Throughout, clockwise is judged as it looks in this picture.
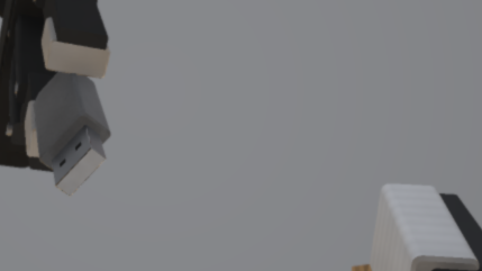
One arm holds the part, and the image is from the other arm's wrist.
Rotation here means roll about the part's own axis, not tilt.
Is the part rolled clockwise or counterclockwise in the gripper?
clockwise
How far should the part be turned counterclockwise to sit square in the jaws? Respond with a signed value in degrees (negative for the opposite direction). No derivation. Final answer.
29
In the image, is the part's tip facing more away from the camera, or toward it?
toward
